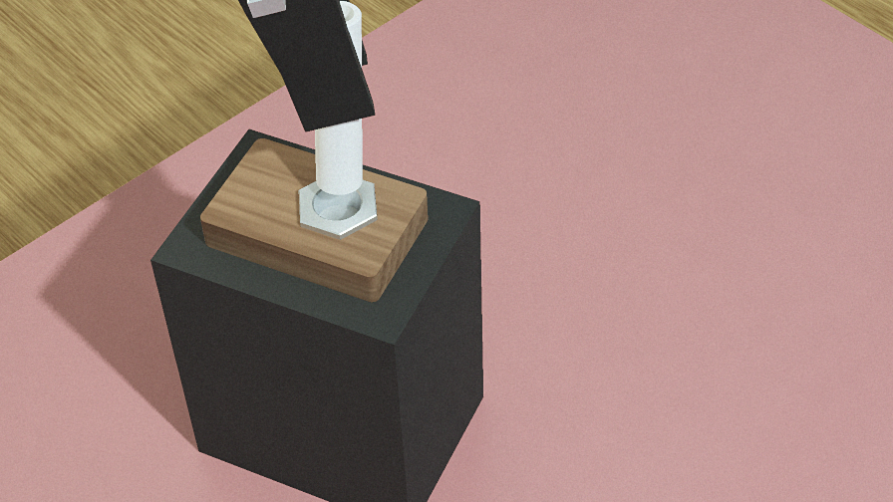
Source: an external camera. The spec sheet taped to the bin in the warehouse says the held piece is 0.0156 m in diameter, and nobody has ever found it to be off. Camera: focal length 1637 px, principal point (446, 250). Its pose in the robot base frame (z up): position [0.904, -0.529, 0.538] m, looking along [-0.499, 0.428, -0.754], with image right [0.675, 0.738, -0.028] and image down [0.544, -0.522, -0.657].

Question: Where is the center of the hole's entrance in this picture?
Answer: (337, 201)

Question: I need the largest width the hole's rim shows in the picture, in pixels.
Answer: 48

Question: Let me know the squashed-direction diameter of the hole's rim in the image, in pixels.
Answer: 34

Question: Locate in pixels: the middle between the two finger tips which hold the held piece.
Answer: (336, 91)

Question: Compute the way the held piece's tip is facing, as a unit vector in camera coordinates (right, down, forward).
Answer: [-0.03, 0.75, 0.66]

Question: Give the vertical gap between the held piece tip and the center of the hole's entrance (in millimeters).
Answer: 4.7

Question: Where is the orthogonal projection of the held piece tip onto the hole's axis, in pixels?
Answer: (336, 192)

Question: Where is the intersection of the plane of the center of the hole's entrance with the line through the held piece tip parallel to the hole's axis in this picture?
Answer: (340, 189)

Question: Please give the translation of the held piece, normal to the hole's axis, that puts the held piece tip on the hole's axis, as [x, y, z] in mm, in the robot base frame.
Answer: [3.7, -4.4, 0.0]

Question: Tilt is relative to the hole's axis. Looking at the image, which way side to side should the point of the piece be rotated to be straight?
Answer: Right

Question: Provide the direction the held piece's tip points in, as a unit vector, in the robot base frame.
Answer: [0.06, -0.13, -0.99]

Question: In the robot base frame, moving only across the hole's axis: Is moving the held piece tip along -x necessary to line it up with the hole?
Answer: No

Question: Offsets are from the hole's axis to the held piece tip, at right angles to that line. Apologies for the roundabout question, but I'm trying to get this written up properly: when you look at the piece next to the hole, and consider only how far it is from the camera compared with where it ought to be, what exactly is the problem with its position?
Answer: It's too far from the camera

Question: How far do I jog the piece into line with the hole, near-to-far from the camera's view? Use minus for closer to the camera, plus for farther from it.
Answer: -5.5 mm

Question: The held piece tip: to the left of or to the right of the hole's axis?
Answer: Right

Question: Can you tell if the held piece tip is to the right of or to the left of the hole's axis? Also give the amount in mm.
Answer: 1.5 mm right

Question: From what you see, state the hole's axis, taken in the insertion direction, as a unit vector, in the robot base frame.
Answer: [0.00, 0.00, -1.00]

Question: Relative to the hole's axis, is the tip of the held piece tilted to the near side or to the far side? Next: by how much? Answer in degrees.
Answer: 7 degrees to the near side

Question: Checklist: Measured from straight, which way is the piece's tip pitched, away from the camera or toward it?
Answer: The tip is pitched 7° toward the camera.

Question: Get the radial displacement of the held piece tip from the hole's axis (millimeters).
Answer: 5.7
